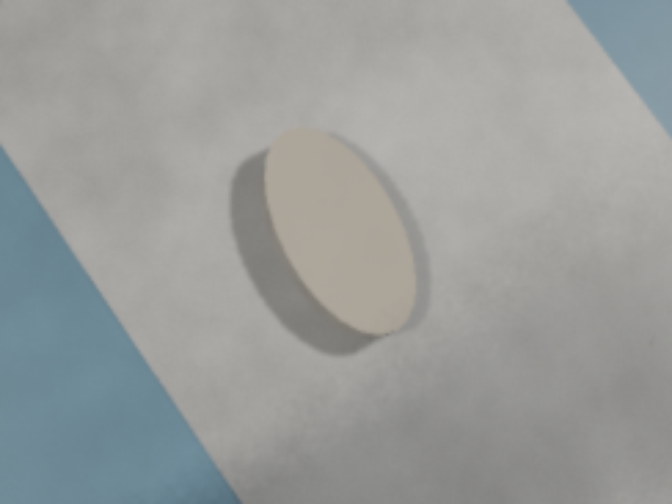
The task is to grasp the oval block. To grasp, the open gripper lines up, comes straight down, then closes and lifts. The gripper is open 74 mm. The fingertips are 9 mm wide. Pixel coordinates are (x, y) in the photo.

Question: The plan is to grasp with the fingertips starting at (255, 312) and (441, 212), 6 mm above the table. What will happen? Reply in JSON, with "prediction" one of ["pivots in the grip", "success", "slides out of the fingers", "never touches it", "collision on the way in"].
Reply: {"prediction": "success"}
